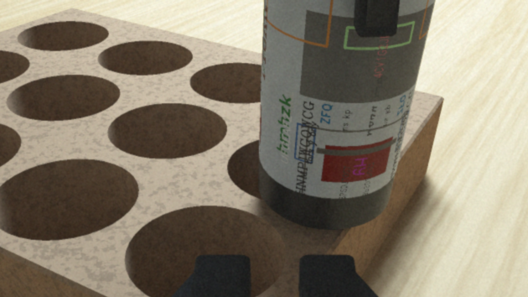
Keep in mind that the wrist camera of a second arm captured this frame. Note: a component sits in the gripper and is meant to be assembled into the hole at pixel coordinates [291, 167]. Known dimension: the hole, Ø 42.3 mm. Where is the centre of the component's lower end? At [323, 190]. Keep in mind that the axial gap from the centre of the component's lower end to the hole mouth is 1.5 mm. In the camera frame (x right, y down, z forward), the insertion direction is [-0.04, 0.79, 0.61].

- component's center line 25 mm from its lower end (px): [332, 119]
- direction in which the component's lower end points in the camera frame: [-0.04, 0.74, 0.67]
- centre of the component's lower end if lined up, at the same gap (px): [292, 163]
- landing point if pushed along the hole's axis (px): [322, 194]
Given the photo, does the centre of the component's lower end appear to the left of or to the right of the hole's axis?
right
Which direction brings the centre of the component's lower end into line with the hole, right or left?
left
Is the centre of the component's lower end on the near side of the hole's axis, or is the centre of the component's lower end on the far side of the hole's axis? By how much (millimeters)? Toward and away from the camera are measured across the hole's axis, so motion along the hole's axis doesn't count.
14.1 mm to the near side
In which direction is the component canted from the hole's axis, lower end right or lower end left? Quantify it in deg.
0.6° left
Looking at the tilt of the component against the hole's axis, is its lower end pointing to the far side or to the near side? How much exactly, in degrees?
4.3° to the far side
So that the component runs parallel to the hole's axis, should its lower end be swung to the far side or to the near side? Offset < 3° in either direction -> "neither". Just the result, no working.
near side
